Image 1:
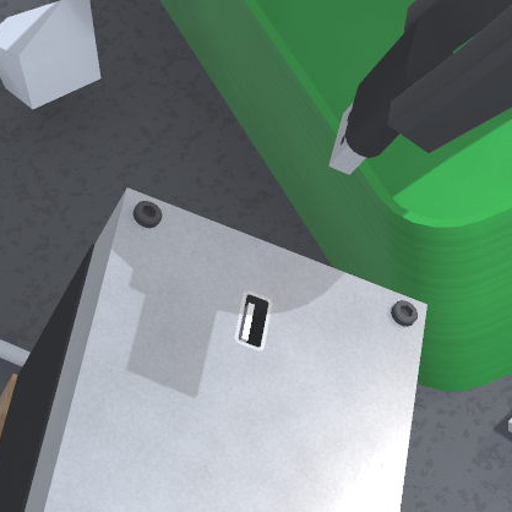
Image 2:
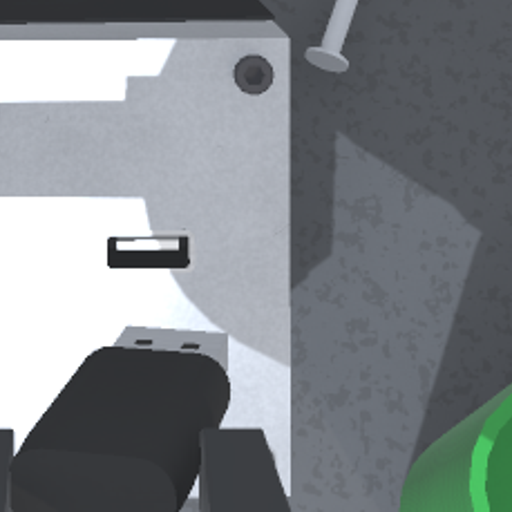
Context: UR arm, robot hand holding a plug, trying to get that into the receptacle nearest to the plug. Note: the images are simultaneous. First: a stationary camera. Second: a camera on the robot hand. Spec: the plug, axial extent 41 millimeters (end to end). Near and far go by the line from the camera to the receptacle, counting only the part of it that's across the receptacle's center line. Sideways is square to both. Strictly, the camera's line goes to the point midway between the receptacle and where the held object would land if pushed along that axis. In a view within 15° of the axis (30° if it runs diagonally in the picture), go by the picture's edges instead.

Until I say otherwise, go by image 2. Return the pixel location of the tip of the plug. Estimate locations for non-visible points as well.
[176, 347]
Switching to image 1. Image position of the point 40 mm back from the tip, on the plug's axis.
[430, 53]
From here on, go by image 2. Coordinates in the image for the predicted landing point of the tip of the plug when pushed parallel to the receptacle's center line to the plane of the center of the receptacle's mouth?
[159, 219]
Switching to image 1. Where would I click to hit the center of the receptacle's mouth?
[253, 320]
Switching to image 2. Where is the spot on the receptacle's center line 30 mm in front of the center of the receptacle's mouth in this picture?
[154, 311]
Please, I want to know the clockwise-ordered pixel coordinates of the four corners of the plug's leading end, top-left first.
[125, 324], [228, 332], [228, 371], [125, 362]
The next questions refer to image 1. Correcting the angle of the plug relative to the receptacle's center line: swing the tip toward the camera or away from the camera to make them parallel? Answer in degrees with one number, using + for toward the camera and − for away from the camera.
13
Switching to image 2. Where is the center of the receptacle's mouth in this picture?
[148, 252]
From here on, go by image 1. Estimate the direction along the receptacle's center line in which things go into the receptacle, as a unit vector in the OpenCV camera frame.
[-0.48, 0.46, 0.75]
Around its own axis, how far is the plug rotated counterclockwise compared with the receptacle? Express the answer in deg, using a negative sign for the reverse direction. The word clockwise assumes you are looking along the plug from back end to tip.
-1
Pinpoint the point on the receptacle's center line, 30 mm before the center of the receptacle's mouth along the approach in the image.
[308, 245]
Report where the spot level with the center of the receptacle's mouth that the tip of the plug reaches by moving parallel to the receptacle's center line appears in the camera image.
[232, 306]
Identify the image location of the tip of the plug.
[346, 144]
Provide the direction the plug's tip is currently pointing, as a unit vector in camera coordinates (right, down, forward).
[-0.44, 0.25, 0.86]
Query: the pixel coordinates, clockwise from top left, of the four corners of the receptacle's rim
[247, 293], [269, 301], [260, 348], [237, 340]
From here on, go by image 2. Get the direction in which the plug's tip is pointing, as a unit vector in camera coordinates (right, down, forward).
[0.23, -0.08, 0.97]
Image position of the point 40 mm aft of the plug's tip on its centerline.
[91, 491]
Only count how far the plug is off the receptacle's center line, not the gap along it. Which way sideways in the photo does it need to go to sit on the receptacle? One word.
left
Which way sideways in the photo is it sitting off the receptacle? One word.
right
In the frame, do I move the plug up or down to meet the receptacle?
down
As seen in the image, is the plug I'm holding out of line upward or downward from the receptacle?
upward
